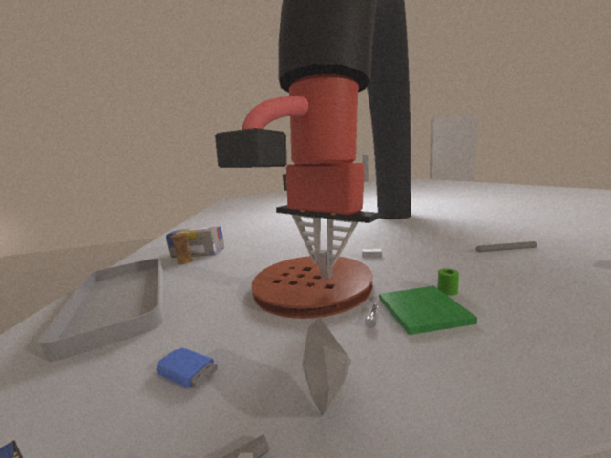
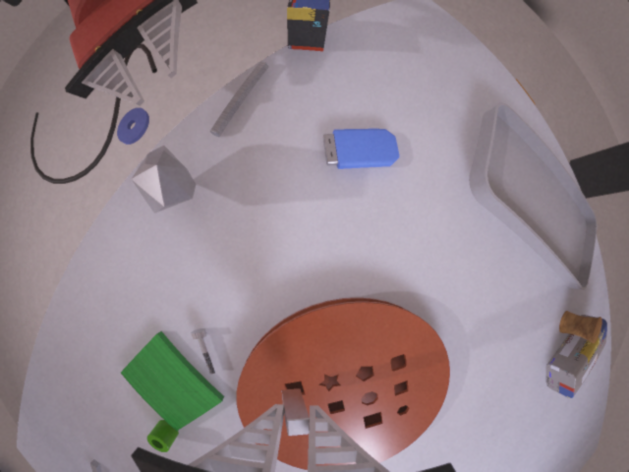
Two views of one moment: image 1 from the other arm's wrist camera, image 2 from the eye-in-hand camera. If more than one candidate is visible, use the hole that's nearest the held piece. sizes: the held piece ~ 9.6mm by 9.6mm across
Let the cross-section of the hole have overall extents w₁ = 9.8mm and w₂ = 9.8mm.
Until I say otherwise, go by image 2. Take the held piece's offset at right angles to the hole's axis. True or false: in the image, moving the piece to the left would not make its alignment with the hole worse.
False

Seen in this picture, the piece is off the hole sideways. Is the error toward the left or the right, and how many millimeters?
Toward the left, 1.9 mm

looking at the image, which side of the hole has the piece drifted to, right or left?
left

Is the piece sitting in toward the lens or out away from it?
in

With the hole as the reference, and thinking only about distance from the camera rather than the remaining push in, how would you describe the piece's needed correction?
Further from the camera

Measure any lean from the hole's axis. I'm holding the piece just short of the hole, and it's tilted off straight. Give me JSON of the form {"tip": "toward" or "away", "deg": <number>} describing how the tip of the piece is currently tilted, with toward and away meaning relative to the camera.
{"tip": "away", "deg": 4}

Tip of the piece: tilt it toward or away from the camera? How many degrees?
Toward, 4°

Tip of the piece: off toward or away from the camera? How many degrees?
Away, 4°

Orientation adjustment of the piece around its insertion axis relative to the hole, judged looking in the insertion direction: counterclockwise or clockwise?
counterclockwise

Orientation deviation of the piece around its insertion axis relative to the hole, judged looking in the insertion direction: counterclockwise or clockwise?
clockwise

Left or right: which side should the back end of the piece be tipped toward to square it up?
Left

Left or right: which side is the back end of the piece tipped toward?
Right
